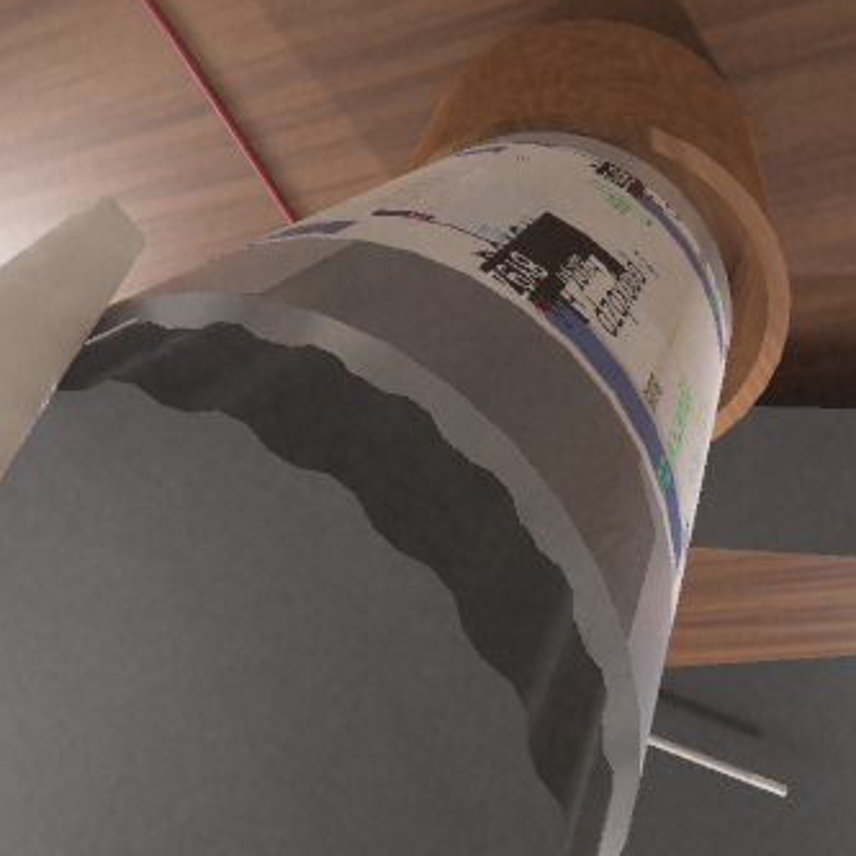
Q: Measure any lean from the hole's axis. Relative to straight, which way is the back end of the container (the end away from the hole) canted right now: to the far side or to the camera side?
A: Camera side

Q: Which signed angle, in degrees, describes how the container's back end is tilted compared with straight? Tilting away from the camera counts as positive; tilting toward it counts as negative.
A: -13.0°

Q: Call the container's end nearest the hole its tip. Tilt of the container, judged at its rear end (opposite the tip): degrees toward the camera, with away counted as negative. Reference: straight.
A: 13.0°

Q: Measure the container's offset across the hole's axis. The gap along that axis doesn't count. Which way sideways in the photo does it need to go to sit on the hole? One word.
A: right

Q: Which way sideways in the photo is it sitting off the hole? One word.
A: left

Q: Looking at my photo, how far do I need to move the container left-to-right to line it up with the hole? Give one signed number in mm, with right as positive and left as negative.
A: +3.4 mm

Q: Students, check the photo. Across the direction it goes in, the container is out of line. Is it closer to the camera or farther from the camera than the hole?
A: Closer

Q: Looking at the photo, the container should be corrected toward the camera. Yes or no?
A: No

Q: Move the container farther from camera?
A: Yes

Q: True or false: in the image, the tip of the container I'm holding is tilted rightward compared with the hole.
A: True
